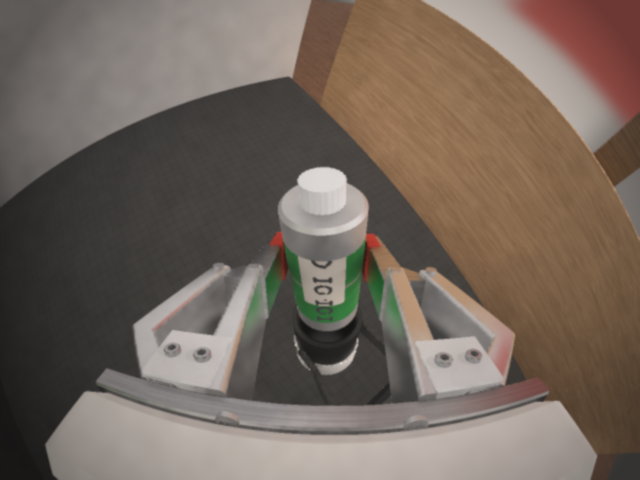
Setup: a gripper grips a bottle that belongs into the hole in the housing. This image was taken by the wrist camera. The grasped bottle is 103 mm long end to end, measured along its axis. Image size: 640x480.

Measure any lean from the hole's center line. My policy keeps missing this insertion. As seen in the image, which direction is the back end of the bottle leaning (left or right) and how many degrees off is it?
Left, 2 degrees
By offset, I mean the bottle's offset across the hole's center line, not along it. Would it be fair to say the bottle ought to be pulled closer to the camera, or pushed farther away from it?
pushed
